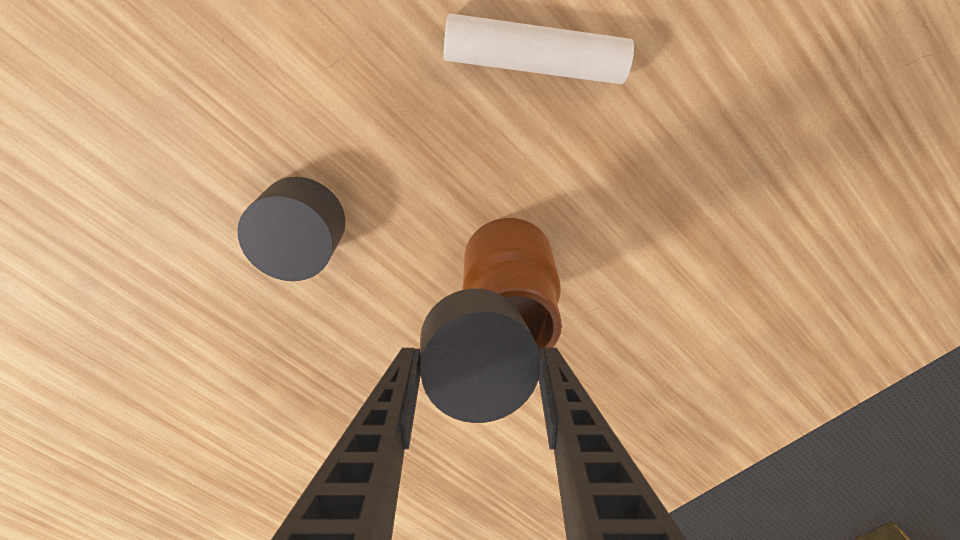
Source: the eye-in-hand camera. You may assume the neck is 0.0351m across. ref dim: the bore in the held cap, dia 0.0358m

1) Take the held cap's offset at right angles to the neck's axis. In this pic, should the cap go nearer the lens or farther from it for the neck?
Farther

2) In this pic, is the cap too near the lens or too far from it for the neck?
Too near

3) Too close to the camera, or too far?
Too close.

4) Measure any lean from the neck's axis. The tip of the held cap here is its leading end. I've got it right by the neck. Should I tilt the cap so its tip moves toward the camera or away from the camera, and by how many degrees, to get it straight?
Tip toward the camera, 13°

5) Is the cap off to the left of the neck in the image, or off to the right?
It's off to the left.

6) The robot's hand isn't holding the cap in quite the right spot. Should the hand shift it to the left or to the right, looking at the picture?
It should shift it to the right.

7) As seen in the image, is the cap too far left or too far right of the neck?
Too far left

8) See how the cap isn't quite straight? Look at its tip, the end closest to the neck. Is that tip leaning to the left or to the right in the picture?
Left

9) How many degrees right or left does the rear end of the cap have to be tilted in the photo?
7° left.

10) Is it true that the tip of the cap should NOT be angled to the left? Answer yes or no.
yes
